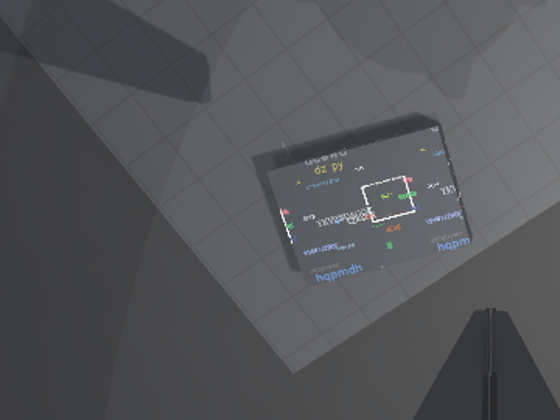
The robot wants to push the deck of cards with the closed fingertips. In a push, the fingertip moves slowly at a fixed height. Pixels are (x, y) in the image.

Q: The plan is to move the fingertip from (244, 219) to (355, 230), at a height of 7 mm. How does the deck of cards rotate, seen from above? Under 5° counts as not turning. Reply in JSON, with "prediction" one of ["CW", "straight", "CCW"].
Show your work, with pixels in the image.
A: In the image, it goes mostly right.
The center of mass is at (373, 204).
The push's line passes below the center of mass.
Pushing right, below the center of mass, turns it counterclockwise.
Answer: {"prediction": "CCW"}
